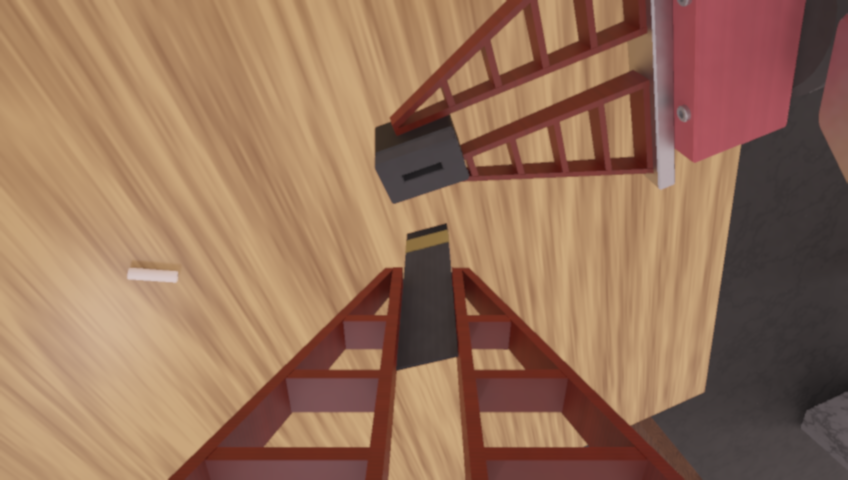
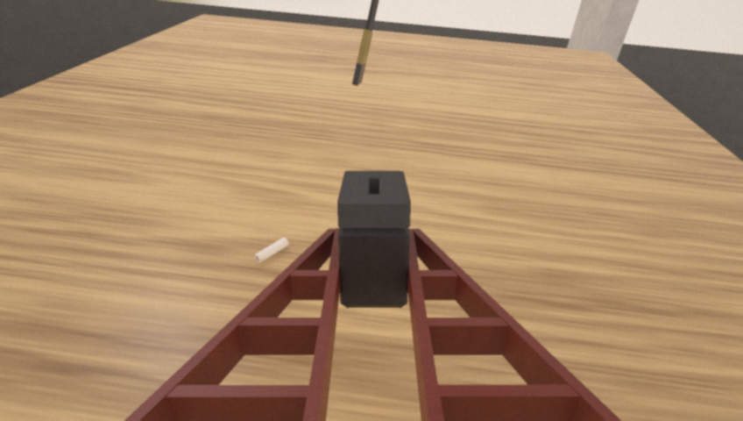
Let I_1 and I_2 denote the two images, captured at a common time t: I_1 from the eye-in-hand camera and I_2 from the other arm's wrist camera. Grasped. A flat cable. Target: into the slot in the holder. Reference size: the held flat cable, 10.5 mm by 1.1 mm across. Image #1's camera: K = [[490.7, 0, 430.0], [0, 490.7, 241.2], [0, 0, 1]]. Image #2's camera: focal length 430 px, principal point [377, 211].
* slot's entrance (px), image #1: [422, 172]
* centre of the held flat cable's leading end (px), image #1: [427, 230]
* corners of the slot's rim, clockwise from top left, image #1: [401, 176], [441, 162], [443, 169], [404, 182]
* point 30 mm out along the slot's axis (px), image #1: [432, 241]
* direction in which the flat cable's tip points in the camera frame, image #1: [0.00, -0.46, 0.89]
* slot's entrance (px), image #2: [374, 185]
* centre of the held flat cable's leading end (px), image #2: [357, 83]
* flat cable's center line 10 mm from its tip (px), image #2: [368, 31]
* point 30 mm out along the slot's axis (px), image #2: [374, 33]
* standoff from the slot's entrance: 20.8 mm
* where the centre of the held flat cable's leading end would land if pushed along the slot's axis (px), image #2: [358, 183]
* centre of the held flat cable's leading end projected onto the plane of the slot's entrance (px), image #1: [421, 184]

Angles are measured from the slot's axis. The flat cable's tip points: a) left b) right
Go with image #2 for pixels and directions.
a

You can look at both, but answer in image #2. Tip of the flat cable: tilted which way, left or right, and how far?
14° to the left

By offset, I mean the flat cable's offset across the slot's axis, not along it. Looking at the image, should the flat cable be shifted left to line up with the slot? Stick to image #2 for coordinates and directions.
No

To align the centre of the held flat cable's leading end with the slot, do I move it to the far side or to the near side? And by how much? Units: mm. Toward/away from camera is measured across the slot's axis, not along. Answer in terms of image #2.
near side, 1.7 mm

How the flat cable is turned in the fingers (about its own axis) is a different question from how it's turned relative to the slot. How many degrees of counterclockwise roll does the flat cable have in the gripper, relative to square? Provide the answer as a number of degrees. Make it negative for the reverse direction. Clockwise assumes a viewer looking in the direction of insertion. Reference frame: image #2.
17
